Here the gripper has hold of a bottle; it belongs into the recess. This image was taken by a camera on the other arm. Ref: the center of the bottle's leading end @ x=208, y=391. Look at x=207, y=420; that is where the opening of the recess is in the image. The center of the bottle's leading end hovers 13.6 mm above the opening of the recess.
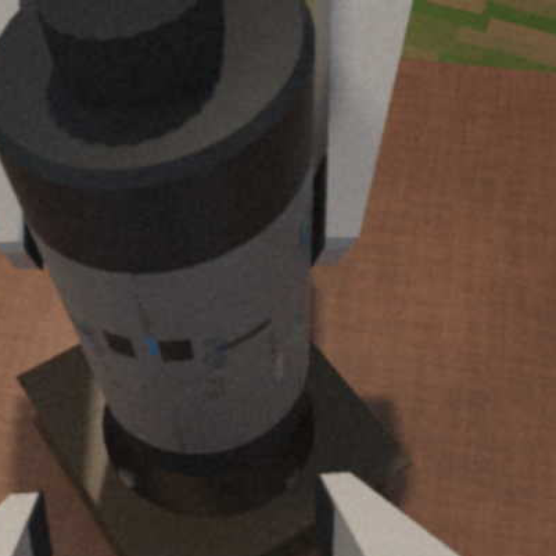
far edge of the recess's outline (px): x=212, y=332
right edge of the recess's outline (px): x=314, y=424

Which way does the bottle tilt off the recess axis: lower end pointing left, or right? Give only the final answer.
right
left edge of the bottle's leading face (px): x=120, y=394

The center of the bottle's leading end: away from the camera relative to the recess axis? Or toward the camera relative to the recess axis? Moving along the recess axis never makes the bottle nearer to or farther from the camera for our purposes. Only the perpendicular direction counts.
away

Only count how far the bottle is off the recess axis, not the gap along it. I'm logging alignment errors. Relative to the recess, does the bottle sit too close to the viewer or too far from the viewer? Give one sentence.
It sits too far from the viewer.
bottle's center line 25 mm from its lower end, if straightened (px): x=210, y=341
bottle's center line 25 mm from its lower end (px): x=198, y=342
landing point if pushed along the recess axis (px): x=207, y=414
